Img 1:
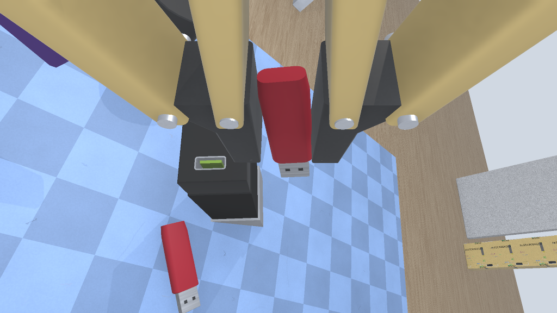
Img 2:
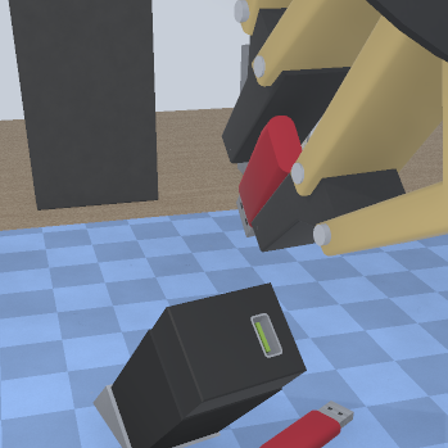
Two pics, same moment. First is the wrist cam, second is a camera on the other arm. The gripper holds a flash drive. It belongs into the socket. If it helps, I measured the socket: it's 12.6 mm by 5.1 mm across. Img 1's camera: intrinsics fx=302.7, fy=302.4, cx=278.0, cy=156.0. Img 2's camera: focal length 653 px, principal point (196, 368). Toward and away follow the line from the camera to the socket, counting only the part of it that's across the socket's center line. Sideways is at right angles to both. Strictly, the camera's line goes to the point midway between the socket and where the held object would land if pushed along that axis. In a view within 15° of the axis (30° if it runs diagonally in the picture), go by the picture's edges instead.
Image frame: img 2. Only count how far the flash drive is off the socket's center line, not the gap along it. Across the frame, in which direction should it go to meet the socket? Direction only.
right

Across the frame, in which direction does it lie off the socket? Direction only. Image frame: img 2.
left

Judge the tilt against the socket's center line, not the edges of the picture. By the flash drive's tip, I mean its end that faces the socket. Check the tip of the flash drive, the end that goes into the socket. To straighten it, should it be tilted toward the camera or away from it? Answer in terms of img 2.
Toward the camera

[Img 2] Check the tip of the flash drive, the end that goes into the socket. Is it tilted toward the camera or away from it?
Away from it

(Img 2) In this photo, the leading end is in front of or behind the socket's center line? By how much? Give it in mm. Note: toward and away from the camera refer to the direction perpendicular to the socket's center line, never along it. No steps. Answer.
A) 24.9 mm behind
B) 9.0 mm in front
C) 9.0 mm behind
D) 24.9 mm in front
A

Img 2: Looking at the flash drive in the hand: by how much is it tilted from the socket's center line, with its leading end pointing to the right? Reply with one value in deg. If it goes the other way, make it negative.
1
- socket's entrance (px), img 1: (210, 162)
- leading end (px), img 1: (295, 172)
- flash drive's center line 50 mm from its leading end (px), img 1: (281, 78)
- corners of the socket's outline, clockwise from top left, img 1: (196, 157), (224, 157), (224, 168), (195, 168)
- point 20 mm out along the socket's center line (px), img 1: (200, 144)
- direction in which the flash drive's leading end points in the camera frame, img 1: [0.12, 0.60, 0.79]
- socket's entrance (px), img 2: (266, 335)
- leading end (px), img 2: (247, 218)
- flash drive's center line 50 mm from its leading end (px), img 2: (284, 146)
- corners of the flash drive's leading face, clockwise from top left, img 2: (235, 202), (249, 198), (259, 234), (246, 238)
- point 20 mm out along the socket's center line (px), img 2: (295, 309)
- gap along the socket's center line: 4.0 mm
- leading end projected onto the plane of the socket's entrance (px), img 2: (243, 224)
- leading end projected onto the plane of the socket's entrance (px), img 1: (294, 175)
